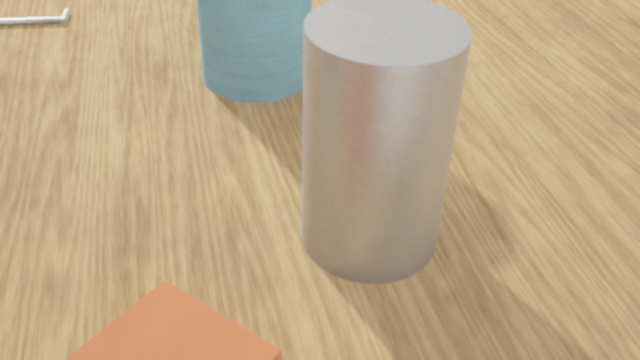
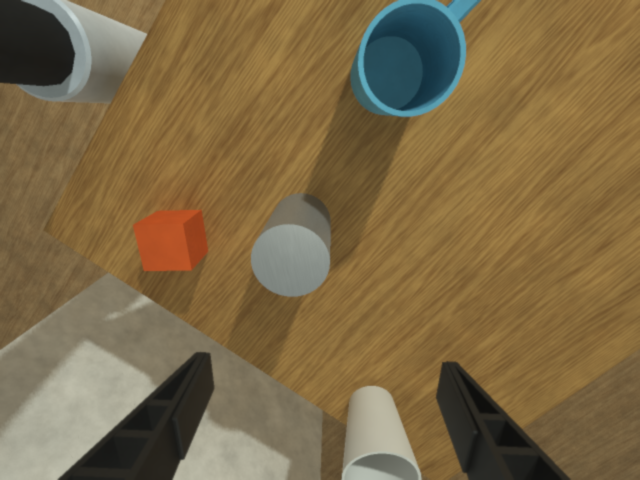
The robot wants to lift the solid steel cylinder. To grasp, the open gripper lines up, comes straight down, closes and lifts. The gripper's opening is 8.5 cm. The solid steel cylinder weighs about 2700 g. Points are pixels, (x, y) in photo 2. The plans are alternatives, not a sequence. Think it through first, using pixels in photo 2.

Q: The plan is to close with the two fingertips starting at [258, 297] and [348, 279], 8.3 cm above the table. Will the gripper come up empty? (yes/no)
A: Way in: clear.
The fingers overlap it by 2.4 cm from their tips.
They meet a corner or a slope.
That's too steep for friction to hold.
Answer: yes

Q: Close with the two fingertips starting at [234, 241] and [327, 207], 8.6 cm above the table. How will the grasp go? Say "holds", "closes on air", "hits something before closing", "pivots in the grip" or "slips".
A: Way in: clear.
The fingers overlap it by 2.1 cm from their tips.
They meet a corner or a slope.
That's too steep for friction to hold.
Answer: slips
